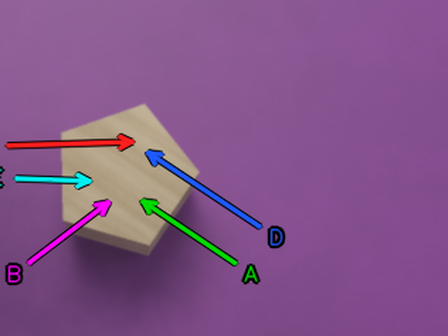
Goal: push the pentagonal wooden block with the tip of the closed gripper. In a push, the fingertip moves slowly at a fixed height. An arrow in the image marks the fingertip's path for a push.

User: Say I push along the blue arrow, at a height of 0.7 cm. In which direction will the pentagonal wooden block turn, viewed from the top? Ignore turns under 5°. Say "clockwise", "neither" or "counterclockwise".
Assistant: counterclockwise
